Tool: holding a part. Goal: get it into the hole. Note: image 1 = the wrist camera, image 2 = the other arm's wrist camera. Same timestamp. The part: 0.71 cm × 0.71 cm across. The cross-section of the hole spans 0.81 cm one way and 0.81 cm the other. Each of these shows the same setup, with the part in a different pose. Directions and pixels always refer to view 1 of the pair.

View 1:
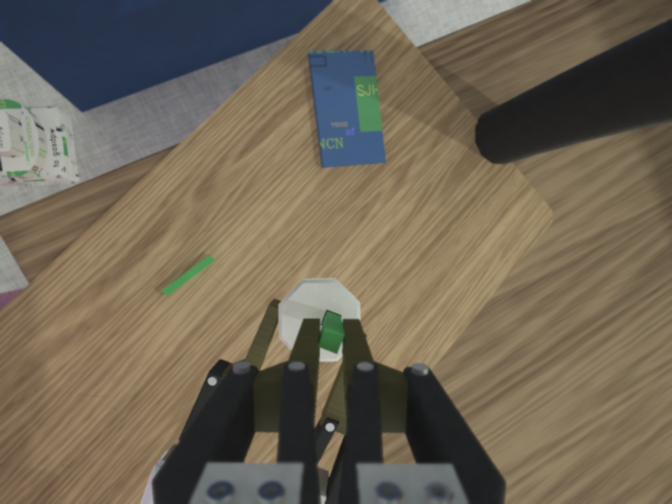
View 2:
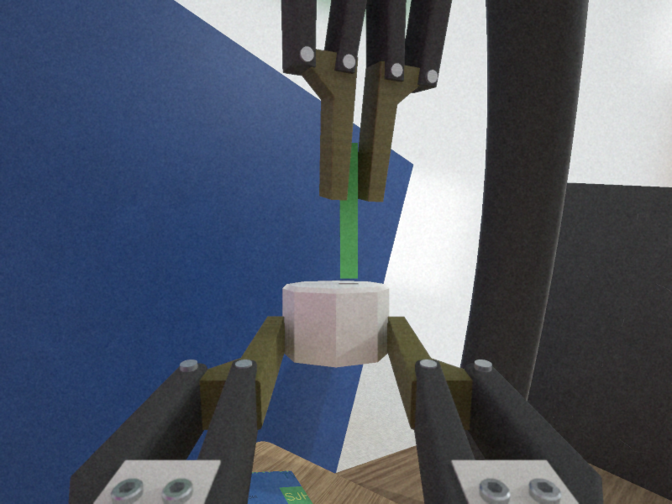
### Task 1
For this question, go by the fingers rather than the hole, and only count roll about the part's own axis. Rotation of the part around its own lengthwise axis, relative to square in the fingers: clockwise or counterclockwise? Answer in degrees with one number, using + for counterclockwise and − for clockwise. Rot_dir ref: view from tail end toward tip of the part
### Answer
-21
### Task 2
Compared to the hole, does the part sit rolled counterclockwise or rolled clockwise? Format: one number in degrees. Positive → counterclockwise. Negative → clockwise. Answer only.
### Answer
0
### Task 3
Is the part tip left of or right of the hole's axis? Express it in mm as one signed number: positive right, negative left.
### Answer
0.1
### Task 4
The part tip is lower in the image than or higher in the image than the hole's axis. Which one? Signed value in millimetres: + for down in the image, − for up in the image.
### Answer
-0.1
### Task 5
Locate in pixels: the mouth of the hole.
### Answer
(331, 320)
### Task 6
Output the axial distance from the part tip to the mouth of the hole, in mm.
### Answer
2.4

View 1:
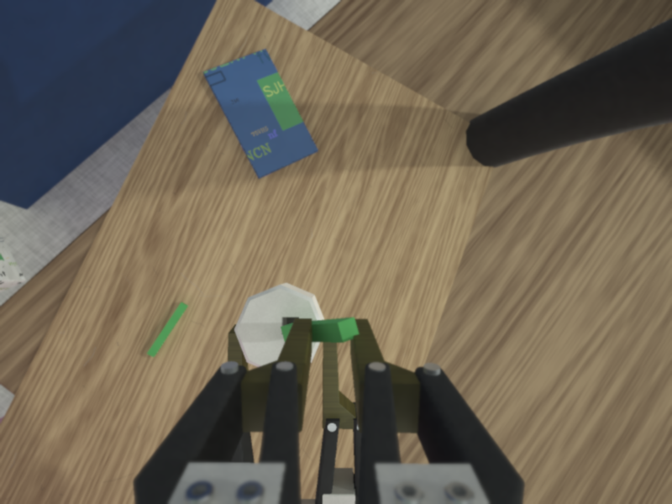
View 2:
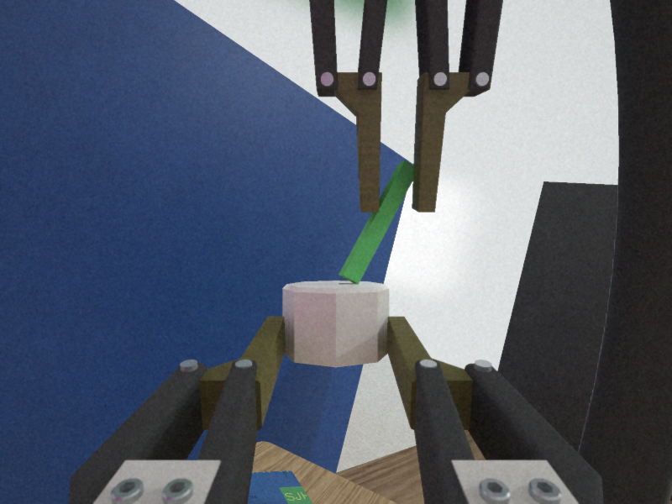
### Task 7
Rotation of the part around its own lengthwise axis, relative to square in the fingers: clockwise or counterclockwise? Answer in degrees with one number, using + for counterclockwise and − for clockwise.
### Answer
18
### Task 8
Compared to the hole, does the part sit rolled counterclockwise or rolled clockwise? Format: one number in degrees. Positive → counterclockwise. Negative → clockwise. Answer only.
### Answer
16
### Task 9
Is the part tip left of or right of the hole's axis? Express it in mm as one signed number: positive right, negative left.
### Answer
-0.2
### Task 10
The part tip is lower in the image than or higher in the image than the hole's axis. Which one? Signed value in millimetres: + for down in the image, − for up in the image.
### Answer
2.6
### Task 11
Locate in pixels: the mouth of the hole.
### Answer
(290, 325)
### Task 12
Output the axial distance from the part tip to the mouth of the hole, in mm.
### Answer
2.0
